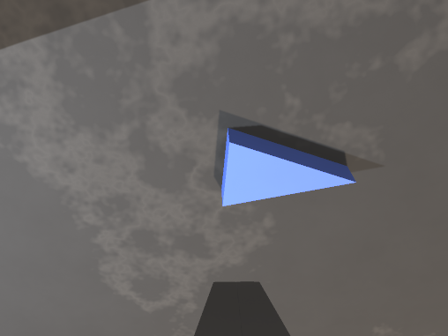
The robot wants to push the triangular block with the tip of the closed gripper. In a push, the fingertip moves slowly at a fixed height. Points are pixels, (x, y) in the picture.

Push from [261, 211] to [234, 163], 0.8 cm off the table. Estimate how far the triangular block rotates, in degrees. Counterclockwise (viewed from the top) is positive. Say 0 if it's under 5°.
-36
